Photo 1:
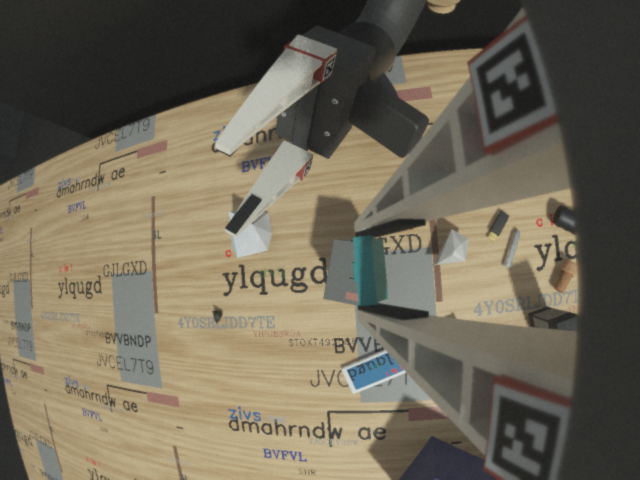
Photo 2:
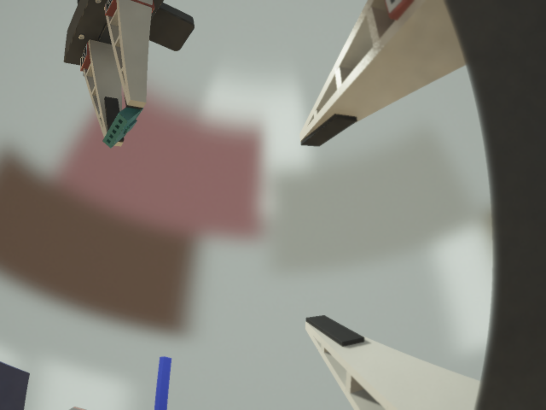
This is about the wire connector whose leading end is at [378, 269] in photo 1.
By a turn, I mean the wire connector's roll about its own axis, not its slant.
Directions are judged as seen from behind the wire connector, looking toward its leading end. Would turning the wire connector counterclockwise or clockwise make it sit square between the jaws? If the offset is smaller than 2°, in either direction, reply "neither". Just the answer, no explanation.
Clockwise

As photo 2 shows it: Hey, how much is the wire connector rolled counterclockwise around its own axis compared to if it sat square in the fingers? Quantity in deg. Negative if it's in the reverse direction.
-3

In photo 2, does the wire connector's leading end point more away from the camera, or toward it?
Toward

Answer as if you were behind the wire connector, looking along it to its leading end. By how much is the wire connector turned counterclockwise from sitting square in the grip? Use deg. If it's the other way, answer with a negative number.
+3

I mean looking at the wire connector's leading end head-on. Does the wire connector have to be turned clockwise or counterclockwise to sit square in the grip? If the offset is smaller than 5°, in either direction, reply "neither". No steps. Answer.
neither
